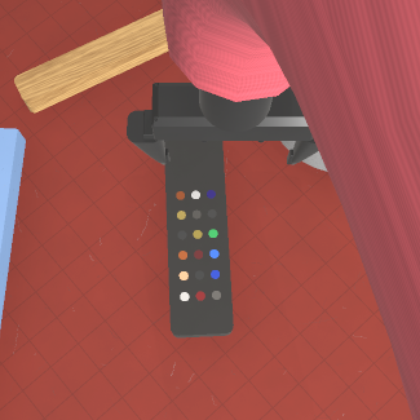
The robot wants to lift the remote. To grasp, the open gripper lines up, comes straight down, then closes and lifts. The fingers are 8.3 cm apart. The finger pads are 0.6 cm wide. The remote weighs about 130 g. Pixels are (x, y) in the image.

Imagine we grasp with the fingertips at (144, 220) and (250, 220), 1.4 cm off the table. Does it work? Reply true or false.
true
